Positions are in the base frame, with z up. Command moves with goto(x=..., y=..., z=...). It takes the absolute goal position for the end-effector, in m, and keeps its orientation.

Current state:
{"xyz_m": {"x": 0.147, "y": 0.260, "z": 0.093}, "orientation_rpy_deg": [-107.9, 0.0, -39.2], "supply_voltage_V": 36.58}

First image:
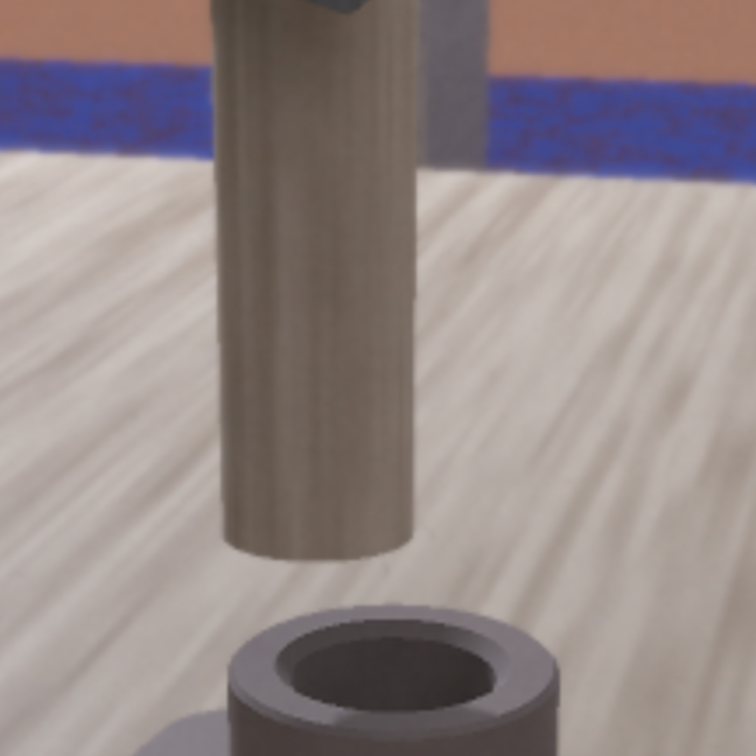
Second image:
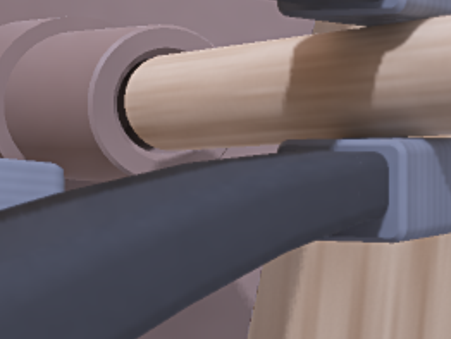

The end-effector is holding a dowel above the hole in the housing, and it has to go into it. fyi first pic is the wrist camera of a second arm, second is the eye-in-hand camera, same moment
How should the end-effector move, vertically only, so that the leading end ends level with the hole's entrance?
goto(x=0.147, y=0.260, z=0.085)
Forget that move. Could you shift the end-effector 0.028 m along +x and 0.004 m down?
goto(x=0.175, y=0.260, z=0.089)
